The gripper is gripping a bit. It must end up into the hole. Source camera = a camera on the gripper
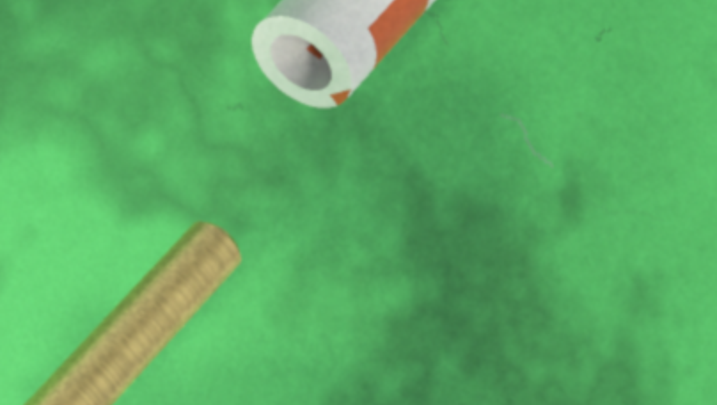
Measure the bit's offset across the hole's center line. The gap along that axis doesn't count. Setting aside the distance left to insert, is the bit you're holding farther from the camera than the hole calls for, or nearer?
Nearer

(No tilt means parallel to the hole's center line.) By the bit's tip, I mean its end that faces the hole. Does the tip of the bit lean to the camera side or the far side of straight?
It leans to the camera side, by 1.5°.

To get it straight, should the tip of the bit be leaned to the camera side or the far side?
Lean it 1.5° to the far side.

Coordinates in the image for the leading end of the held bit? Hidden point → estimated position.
x=219, y=240

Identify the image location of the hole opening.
x=300, y=62

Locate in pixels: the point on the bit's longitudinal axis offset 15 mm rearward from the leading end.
x=139, y=327

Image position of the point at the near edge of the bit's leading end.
x=227, y=232

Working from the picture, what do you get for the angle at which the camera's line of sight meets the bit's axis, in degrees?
63.8 degrees

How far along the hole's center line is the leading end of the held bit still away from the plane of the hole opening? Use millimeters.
31.2 mm

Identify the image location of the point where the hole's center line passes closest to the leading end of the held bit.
x=156, y=217

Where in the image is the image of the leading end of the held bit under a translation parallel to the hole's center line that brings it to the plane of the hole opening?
x=365, y=77

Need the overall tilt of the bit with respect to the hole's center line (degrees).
1.6 degrees
